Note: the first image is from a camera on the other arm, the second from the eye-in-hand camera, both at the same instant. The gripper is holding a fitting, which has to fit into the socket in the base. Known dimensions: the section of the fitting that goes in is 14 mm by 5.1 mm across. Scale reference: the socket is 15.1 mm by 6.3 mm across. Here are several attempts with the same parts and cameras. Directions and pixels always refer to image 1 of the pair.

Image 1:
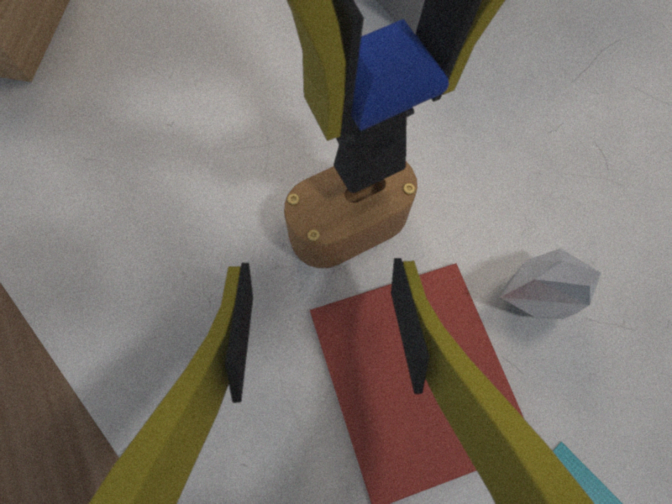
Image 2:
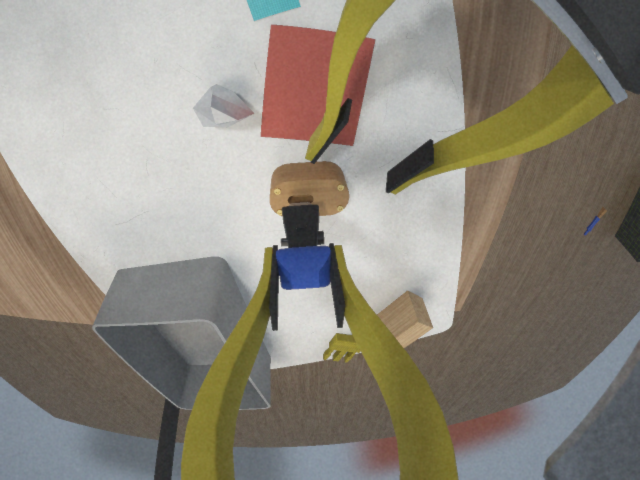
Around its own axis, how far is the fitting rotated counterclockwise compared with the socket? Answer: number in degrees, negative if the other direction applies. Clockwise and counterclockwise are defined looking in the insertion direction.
0.0
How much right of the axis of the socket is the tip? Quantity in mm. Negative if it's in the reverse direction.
0
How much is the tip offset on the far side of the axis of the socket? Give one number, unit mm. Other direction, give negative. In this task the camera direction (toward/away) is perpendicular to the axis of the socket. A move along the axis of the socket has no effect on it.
0
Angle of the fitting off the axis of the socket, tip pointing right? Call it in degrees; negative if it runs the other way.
+0.1
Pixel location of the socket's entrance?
(365, 188)

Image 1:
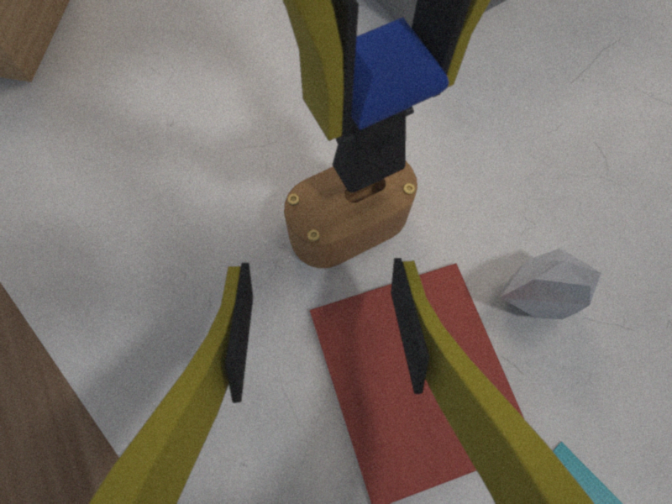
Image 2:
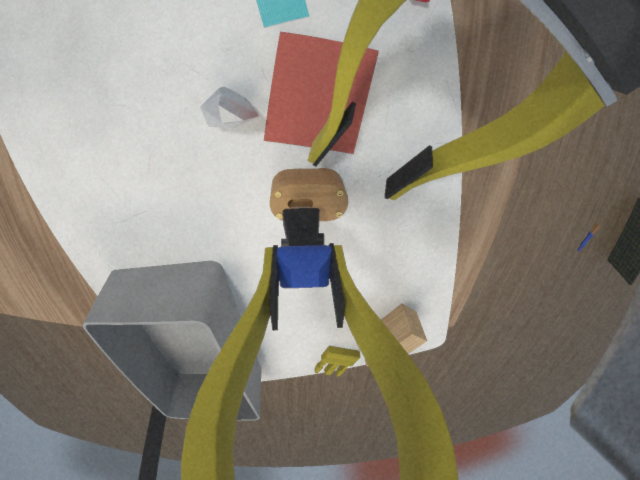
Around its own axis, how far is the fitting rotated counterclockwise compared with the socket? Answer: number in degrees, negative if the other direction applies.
0.0
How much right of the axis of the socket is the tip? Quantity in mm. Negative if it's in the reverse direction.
0
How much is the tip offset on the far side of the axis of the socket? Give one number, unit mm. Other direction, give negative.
0
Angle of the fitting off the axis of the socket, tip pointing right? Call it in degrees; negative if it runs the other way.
0.0
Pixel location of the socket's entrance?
(365, 188)

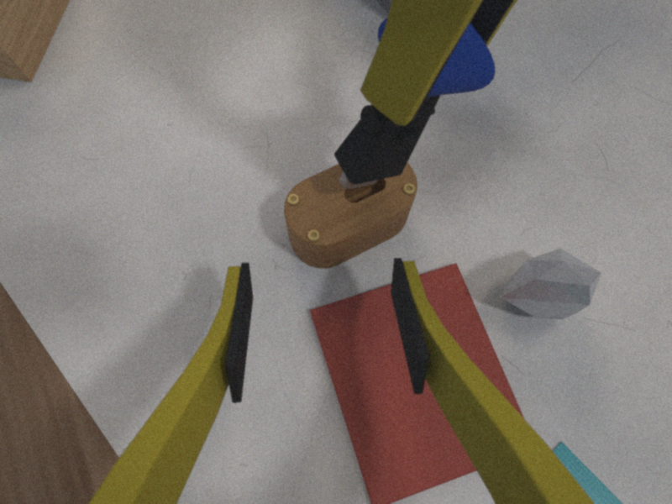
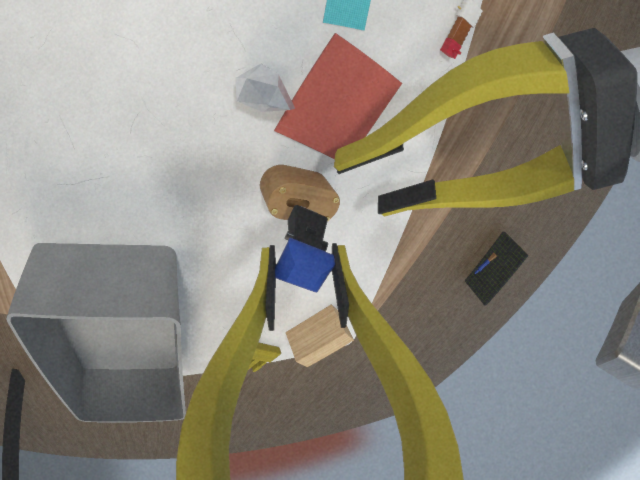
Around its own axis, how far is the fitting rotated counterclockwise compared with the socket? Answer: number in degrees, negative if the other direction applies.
-2.5
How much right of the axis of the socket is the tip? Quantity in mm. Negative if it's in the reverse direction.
-3
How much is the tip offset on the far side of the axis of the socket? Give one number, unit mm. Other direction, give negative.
-2
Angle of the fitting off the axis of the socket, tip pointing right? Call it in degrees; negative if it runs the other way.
-17.7
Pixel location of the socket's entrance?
(365, 188)

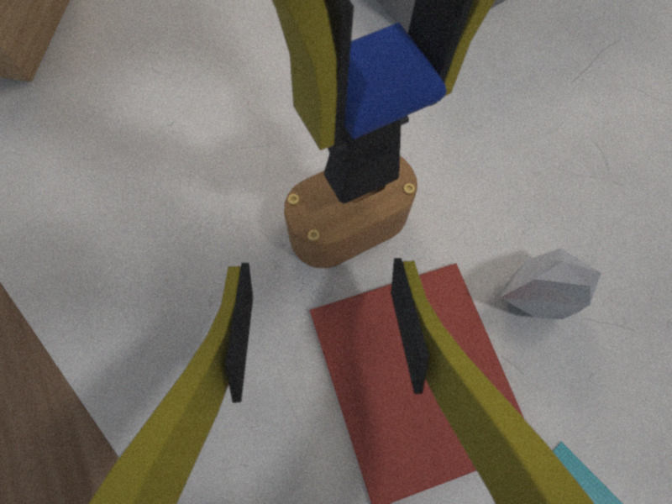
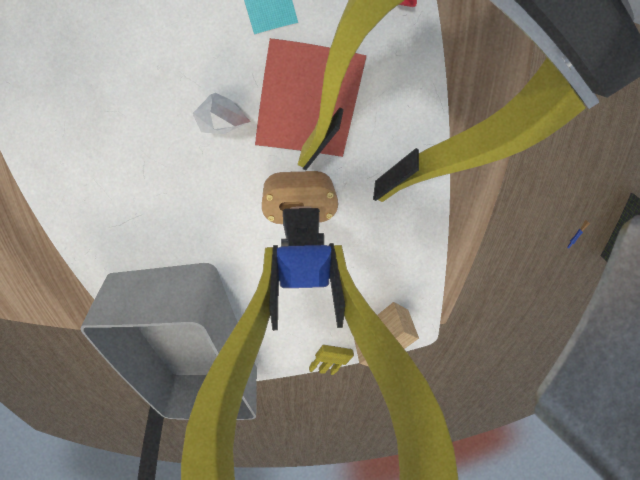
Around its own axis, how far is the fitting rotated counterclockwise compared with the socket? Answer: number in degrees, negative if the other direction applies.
0.0
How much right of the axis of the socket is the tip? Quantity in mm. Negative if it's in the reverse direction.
-2
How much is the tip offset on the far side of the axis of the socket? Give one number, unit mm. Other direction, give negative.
-6
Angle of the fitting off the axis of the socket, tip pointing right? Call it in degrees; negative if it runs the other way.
-1.2
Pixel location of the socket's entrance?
(365, 188)

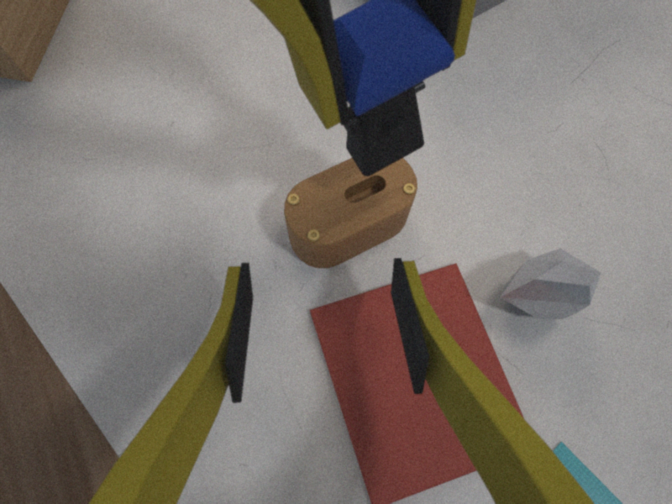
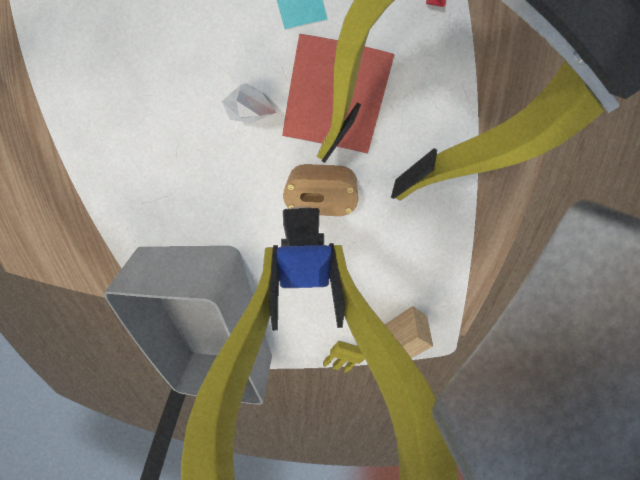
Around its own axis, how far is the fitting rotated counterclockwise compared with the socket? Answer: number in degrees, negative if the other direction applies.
0.0
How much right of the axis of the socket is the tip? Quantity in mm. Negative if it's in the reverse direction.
+5
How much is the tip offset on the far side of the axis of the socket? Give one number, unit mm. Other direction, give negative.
+2
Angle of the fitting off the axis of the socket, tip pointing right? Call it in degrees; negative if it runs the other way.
+6.5
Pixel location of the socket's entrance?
(365, 188)
